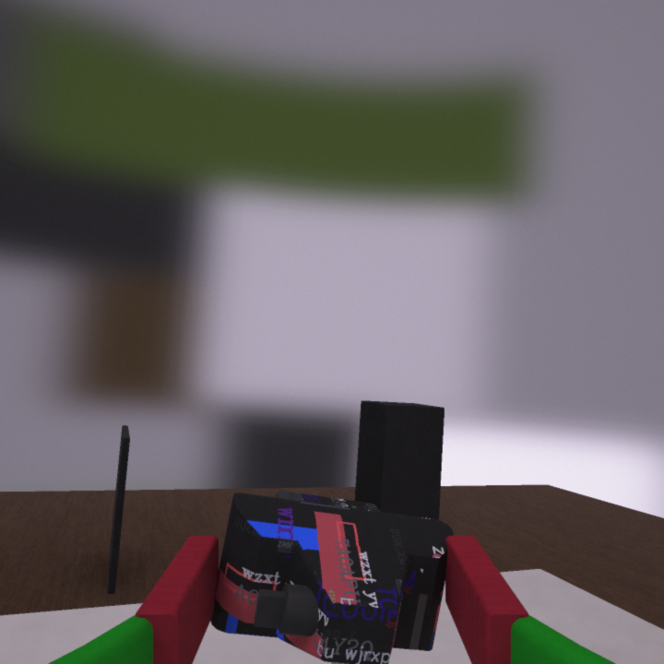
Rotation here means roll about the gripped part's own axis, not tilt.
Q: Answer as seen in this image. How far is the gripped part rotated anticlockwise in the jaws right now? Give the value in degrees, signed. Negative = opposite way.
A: -11
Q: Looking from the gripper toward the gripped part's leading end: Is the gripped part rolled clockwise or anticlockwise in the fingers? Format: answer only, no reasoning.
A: Clockwise
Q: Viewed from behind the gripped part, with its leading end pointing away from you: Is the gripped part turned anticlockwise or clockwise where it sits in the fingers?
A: Clockwise
